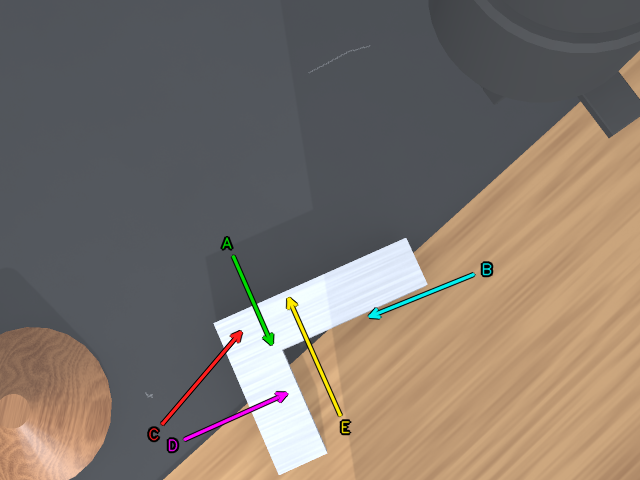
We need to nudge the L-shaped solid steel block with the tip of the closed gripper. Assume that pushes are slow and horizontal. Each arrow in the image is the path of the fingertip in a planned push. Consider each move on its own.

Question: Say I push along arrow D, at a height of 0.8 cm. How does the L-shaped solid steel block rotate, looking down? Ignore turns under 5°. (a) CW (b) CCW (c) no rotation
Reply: b

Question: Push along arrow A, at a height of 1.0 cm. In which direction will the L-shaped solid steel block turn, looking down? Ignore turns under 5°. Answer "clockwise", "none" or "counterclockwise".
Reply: counterclockwise
